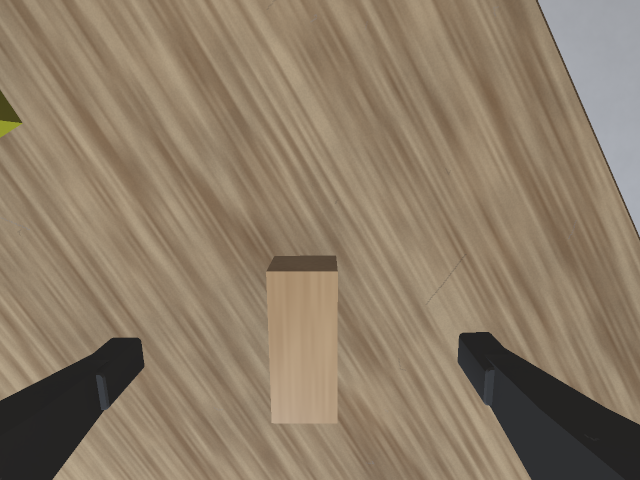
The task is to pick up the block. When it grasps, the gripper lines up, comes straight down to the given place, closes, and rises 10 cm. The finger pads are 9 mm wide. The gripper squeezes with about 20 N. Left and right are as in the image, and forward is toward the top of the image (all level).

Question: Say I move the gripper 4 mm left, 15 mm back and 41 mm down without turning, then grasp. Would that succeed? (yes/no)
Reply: yes
